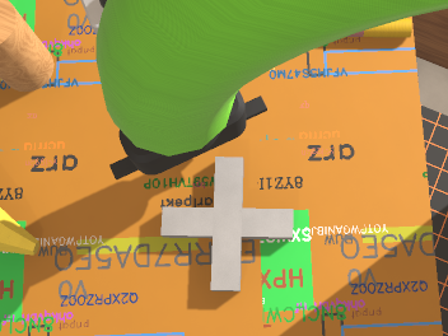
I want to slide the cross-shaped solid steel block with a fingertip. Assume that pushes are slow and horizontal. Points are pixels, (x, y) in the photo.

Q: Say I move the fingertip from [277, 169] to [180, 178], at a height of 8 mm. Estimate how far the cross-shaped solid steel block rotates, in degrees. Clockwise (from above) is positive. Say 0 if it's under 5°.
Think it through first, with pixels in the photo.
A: In the photo, it goes mostly left.
The center of mass is at [227, 223].
The push's line passes above the center of mass.
Pushing left, above the center of mass, turns it counterclockwise.
Answer: -48
